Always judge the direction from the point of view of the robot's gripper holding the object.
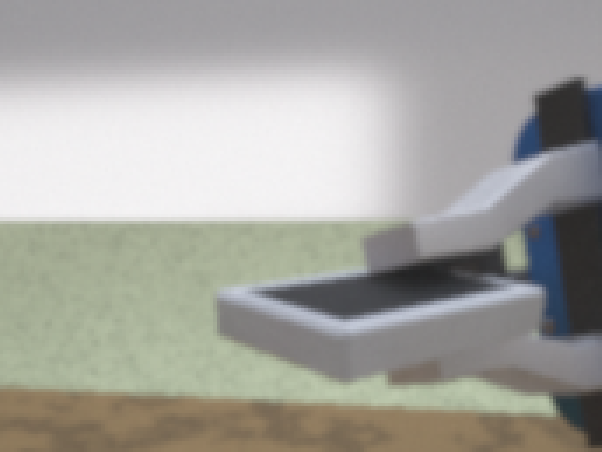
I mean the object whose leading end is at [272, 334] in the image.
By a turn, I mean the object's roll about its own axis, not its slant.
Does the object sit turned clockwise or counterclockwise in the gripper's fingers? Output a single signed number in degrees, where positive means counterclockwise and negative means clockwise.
19

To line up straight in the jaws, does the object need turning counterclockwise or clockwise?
Clockwise
